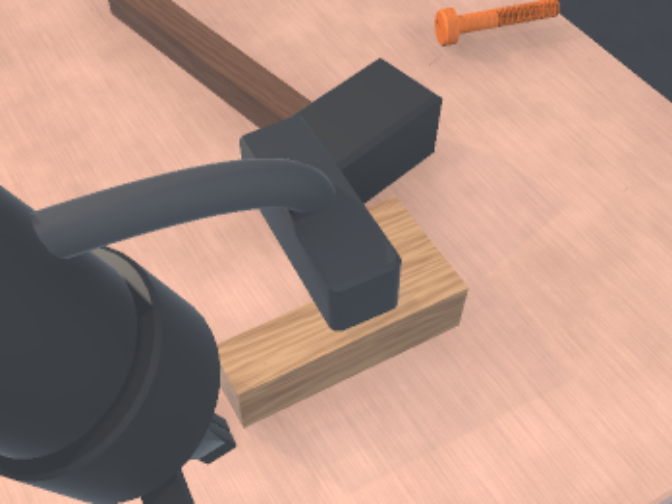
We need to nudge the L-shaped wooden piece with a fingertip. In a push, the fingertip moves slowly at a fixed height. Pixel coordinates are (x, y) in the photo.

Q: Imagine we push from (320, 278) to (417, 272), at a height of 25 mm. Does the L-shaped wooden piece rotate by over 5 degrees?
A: Yes
